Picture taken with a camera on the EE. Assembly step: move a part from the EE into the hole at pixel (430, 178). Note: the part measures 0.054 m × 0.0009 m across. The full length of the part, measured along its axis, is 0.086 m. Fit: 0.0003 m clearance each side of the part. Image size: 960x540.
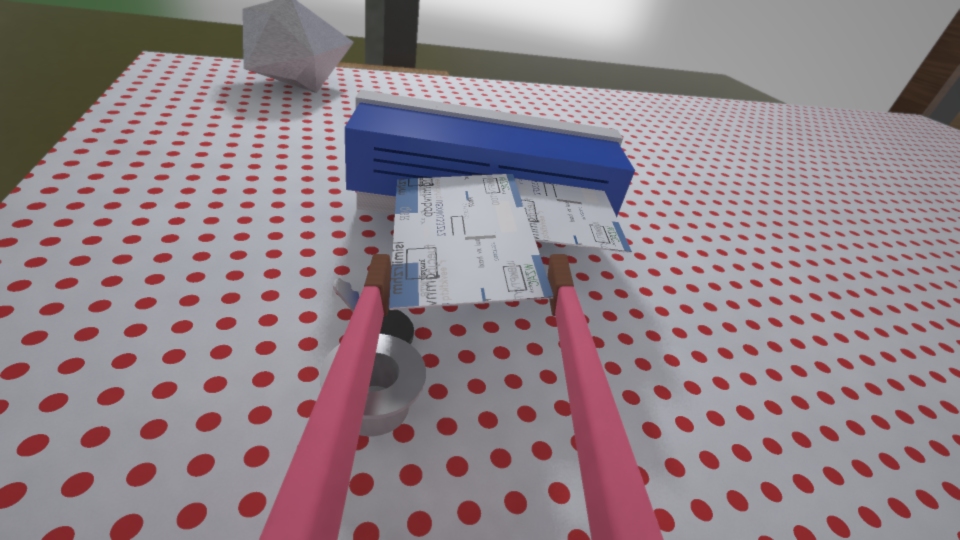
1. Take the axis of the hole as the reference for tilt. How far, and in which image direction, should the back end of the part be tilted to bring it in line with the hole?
6.0° to the left

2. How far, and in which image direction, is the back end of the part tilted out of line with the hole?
6.0° to the right

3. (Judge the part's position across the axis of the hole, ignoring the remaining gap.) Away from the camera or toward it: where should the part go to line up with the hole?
Away from it

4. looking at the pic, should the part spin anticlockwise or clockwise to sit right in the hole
clockwise

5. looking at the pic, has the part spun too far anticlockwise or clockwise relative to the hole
anticlockwise

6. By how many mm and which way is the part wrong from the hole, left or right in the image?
12 mm right

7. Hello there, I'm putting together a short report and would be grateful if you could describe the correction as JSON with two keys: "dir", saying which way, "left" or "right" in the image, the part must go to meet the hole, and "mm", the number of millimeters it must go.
{"dir": "left", "mm": 12}

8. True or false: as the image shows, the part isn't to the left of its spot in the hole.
True
